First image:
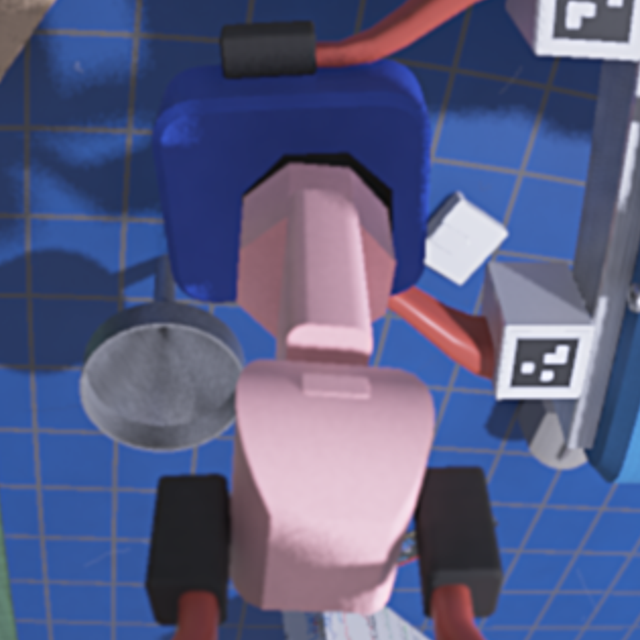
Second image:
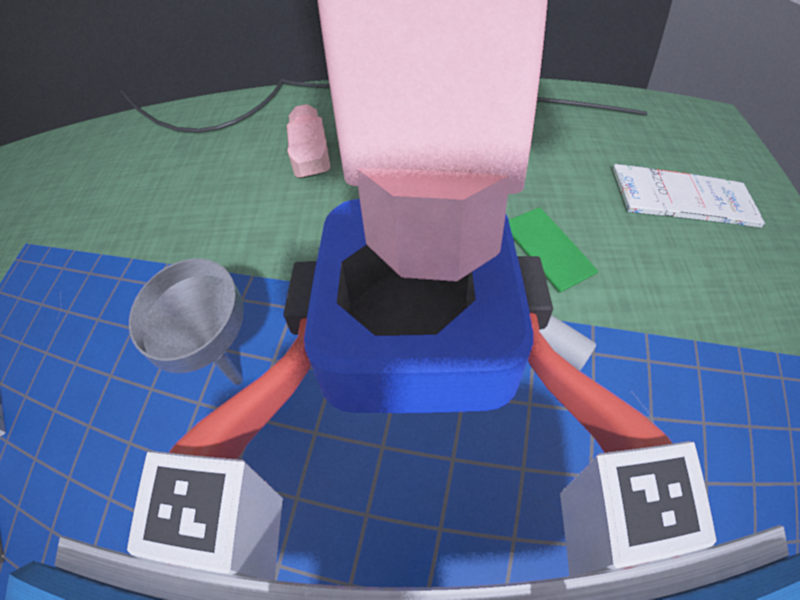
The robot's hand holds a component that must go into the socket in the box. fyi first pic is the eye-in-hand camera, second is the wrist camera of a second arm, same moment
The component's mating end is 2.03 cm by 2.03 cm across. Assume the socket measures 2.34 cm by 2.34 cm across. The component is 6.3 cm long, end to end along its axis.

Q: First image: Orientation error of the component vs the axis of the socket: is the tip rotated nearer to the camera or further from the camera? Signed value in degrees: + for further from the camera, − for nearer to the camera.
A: 0
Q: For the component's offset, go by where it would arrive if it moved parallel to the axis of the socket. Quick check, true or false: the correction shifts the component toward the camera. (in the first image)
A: False
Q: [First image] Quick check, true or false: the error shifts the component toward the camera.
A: True
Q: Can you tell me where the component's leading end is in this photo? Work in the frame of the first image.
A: (312, 223)
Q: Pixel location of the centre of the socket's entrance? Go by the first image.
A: (318, 218)
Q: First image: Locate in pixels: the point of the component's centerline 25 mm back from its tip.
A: (316, 326)
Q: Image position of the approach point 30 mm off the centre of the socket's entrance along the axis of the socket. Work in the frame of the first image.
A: (324, 333)
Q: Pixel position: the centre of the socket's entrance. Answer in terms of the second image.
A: (405, 279)
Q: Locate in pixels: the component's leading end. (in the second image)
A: (434, 233)
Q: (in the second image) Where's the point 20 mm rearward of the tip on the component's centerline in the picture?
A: (434, 122)
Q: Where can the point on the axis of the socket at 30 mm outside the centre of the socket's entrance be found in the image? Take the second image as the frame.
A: (397, 125)
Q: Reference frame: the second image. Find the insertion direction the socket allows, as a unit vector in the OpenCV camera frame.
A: [0.04, 0.63, 0.77]
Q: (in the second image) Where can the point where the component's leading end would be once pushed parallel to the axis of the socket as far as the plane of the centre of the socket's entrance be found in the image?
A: (434, 275)
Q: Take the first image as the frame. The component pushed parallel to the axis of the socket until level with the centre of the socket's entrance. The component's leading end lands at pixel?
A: (311, 191)
